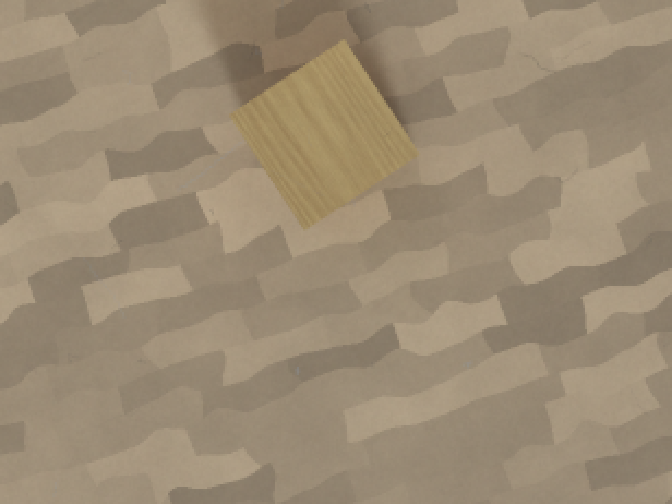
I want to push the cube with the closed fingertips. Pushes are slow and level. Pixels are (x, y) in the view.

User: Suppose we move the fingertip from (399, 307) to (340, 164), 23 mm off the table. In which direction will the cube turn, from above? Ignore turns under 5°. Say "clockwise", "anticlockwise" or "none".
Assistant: none
